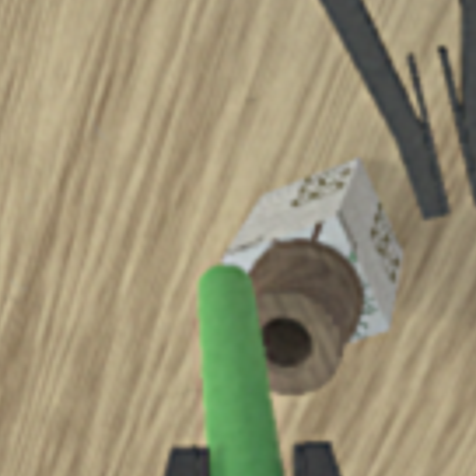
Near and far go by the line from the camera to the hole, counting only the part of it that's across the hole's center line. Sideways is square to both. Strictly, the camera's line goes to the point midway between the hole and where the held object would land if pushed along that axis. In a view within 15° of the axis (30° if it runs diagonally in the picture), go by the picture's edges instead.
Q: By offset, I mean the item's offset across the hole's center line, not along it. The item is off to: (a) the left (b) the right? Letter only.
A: a
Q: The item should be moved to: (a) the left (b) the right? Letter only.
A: b
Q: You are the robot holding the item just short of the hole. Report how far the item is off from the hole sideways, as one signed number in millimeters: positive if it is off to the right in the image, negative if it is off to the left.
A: -17.1 mm
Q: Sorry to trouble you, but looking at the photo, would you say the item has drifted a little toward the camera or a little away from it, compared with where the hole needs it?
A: toward
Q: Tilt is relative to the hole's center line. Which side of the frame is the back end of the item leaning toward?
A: Right
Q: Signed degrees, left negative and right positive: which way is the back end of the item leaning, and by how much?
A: +18°
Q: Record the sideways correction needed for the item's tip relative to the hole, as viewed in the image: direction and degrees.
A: Right, 18°
